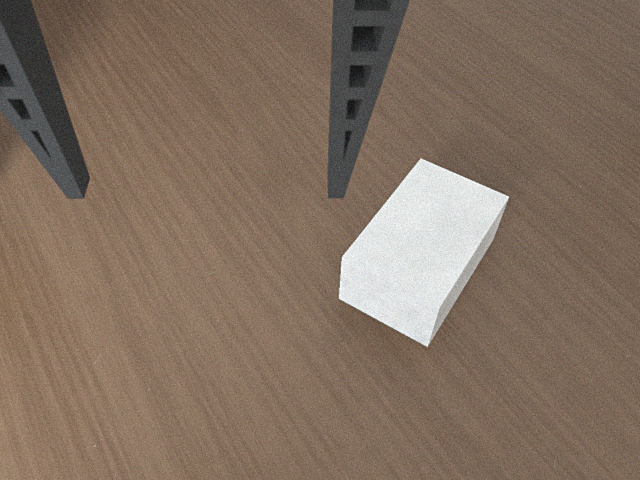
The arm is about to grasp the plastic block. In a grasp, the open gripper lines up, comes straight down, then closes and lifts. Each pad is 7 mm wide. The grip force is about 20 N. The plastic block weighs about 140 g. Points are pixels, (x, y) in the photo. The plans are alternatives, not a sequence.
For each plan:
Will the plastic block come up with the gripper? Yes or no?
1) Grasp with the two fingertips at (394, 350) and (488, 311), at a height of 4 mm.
No
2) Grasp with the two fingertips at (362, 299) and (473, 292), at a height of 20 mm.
No
